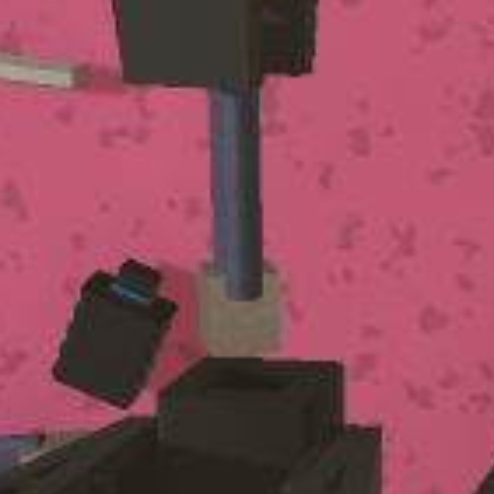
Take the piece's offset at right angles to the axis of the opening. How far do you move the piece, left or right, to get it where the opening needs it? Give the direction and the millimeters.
1.8 mm right
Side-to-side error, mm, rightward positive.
-1.8 mm
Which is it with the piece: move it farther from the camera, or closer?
Move it closer to the camera, 5.4 mm.
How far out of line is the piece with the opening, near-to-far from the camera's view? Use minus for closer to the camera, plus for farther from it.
+5.4 mm
